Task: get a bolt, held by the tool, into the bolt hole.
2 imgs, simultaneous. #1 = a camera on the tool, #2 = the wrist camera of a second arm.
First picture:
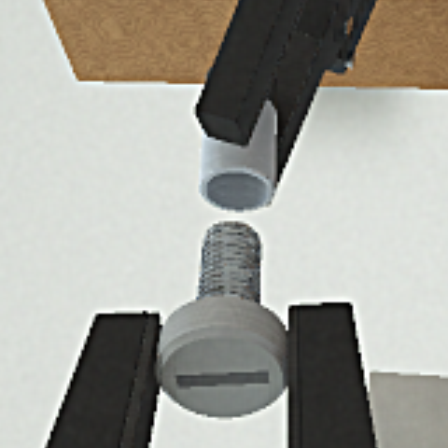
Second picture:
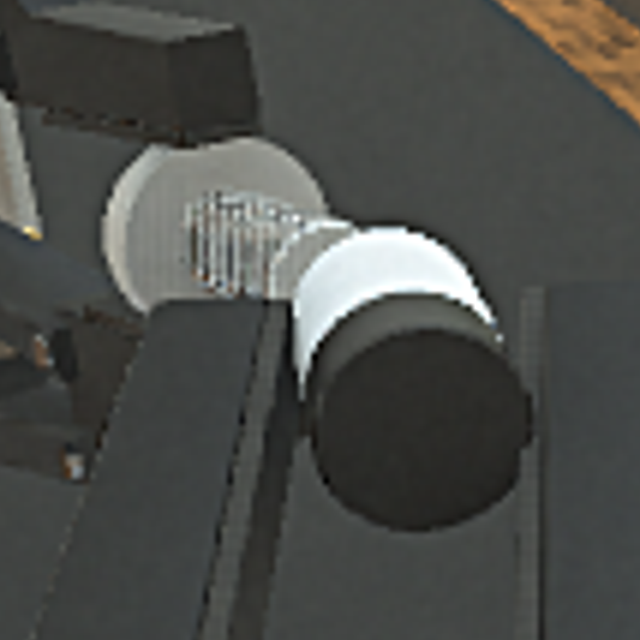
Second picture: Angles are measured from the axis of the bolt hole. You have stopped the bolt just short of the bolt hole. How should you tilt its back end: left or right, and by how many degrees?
Right, 19°
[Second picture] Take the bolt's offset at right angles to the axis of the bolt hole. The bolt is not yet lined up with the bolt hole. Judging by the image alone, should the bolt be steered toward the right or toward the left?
Toward the right
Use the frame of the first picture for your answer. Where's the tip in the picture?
(232,242)
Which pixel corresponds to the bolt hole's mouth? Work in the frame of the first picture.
(237,191)
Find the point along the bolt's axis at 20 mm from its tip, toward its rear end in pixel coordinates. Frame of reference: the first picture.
(227,310)
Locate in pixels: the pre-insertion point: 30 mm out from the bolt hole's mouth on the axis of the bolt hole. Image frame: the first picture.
(231,315)
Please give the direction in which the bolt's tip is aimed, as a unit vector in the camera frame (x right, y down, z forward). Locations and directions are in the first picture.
[-0.07, -0.68, 0.73]
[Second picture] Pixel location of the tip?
(330,282)
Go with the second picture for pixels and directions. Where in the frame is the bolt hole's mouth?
(385,318)
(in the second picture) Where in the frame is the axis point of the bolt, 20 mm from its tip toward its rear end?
(257,252)
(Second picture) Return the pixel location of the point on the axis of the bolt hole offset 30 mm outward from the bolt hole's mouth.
(357,240)
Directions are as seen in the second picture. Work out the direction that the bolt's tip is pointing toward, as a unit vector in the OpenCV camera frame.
[0.55, 0.16, -0.82]
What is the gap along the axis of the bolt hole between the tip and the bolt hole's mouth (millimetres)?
15.5
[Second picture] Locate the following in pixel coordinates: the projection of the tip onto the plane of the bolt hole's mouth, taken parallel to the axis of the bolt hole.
(341,326)
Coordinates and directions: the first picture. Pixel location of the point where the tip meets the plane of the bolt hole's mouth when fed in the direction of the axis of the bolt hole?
(235,180)
